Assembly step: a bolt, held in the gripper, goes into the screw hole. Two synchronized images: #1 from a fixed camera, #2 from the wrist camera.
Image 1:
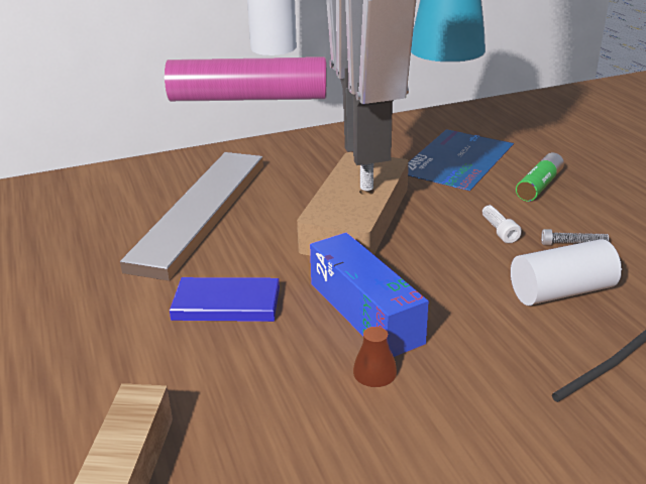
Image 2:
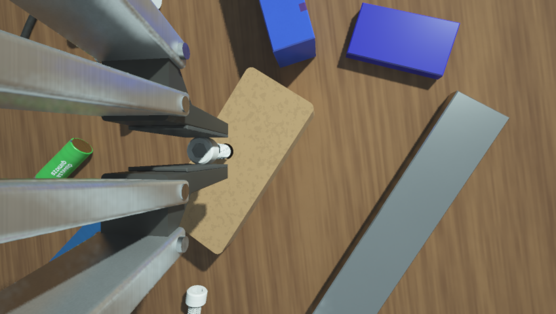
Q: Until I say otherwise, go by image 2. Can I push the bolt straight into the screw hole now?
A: Yes. It's lined up and straight, so guide it straight in.
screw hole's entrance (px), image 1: [366, 191]
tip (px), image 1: [366, 187]
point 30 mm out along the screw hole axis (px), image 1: [367, 145]
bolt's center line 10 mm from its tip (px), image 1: [367, 172]
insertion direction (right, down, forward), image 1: [0.02, 0.85, 0.52]
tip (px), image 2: [223, 151]
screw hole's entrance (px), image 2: [225, 151]
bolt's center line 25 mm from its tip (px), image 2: [204, 150]
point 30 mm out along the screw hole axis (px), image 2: [202, 150]
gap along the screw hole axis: 2.7 mm
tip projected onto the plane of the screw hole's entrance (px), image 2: [225, 151]
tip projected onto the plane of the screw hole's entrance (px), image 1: [366, 191]
